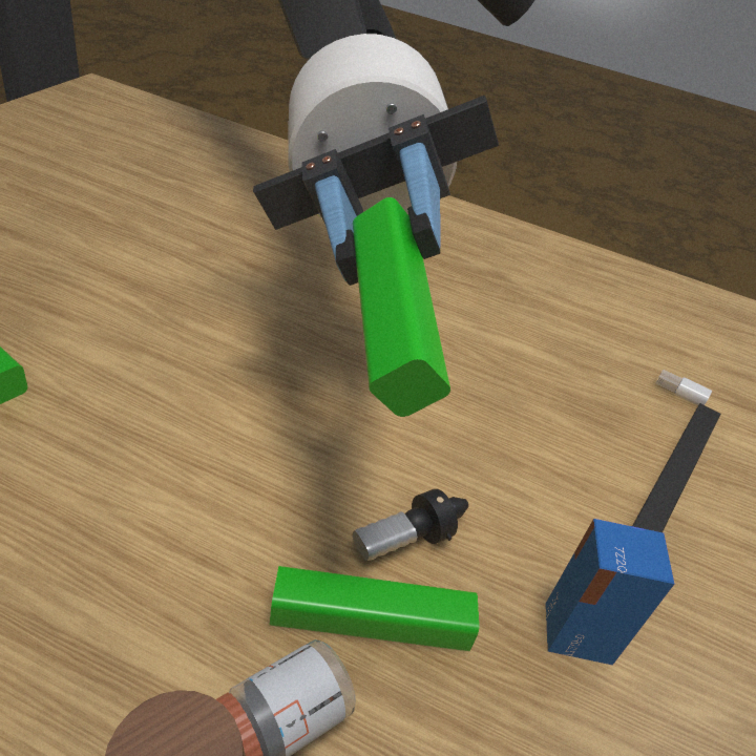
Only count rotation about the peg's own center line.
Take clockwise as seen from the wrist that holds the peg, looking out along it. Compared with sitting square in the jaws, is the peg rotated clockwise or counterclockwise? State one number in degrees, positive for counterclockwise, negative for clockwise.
-14

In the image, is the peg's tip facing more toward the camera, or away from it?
Toward
